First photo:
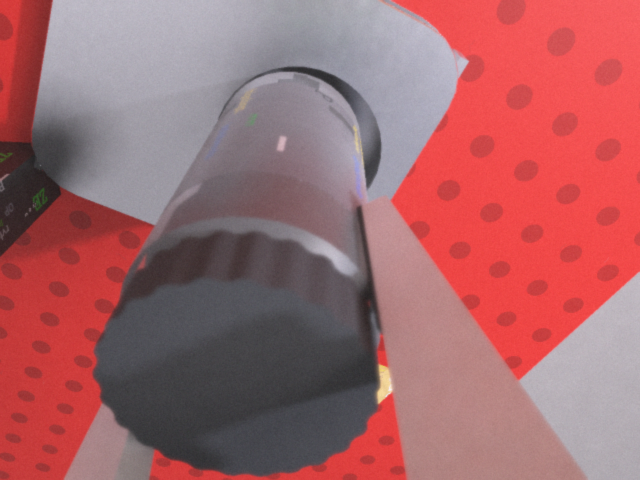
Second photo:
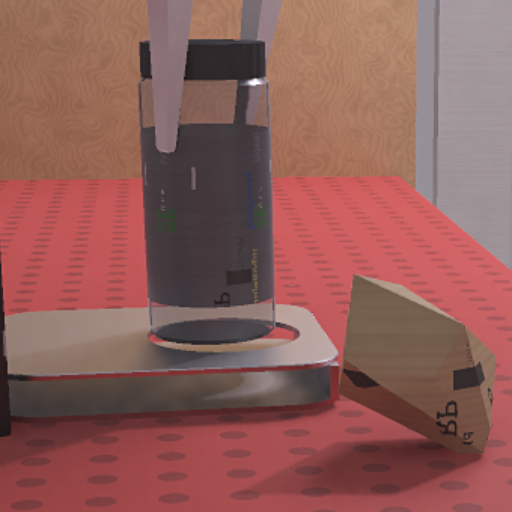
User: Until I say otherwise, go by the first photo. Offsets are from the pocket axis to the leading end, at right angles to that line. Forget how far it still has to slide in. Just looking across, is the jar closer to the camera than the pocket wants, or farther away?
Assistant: closer
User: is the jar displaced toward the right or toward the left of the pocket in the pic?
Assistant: toward the left
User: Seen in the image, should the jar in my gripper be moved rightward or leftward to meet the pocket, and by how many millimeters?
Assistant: Rightward, 3.0 mm
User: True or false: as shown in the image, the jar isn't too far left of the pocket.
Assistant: False
